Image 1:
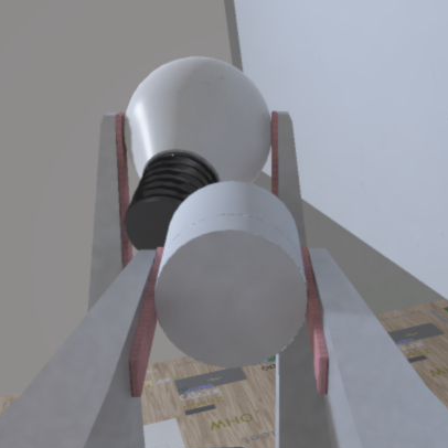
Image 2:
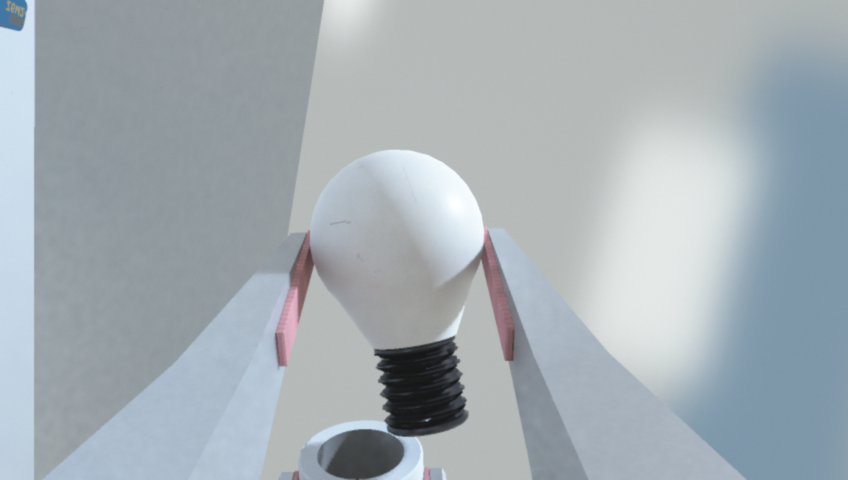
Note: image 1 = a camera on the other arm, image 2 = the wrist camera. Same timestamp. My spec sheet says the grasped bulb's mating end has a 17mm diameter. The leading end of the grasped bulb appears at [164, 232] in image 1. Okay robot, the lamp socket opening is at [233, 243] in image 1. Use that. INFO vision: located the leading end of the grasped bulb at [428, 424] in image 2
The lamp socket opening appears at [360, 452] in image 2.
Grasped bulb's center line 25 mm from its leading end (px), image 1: [188, 162]

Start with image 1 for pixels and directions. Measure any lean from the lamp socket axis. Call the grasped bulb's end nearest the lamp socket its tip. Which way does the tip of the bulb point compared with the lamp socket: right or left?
Left

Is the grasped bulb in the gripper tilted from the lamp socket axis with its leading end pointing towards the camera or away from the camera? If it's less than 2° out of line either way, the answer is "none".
Away

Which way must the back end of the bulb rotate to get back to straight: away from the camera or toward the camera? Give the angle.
Away from the camera, 18°
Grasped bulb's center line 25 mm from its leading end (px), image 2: [407, 299]

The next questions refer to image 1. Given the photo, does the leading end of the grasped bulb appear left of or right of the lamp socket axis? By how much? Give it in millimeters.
13.3 mm left

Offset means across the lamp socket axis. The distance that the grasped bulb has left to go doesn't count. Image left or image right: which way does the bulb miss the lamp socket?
Image left

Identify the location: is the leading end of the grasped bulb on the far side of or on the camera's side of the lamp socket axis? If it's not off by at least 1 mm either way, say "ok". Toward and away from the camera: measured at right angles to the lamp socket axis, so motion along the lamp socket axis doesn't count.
Far side
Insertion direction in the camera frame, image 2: [0.01, 0.95, 0.30]
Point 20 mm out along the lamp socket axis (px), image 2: [356, 362]
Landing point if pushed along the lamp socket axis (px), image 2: [428, 451]
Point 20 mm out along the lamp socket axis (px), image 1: [234, 207]
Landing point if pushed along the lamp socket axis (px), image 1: [161, 244]

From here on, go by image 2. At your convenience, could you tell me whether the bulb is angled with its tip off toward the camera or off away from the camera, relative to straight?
Toward

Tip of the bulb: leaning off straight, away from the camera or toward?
Toward
